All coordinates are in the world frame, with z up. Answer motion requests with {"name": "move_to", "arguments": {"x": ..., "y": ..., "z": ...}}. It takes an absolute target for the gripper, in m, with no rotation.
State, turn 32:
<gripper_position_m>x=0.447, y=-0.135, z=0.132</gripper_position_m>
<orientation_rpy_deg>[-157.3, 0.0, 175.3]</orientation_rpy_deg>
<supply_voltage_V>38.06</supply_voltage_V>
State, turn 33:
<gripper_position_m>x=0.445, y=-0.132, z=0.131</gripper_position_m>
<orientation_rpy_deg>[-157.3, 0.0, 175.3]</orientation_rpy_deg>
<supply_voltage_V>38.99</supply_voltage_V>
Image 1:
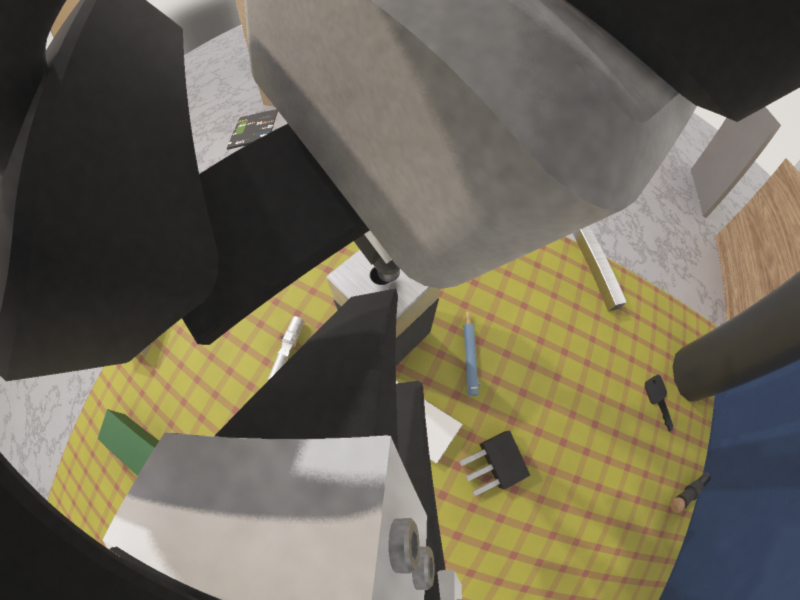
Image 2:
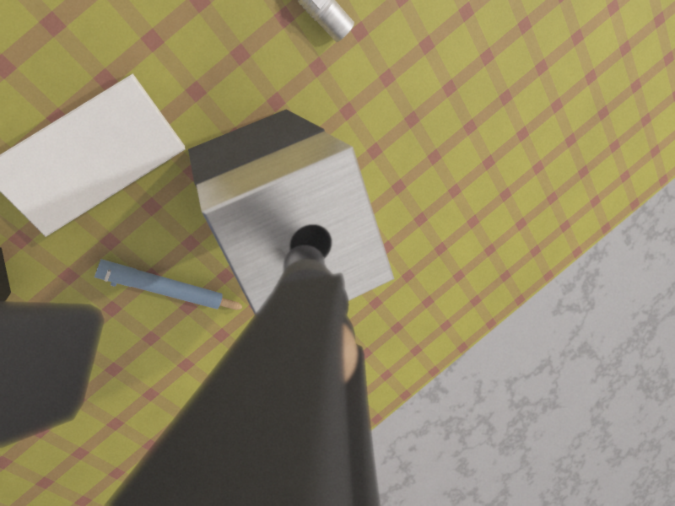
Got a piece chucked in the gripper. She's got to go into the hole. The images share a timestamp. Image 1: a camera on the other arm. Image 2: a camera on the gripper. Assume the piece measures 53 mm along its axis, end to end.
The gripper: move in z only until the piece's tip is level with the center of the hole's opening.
{"name": "move_to", "arguments": {"x": 0.445, "y": -0.132, "z": 0.124}}

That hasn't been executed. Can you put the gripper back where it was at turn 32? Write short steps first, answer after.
Now at x=0.445, y=-0.132, z=0.131
Move by x=0.002, y=-0.003, z=0.001
x: 0.445 + 0.002 = 0.447
y: -0.132 - 0.003 = -0.135
z: 0.131 + 0.001 = 0.132
=> {"name": "move_to", "arguments": {"x": 0.447, "y": -0.135, "z": 0.132}}
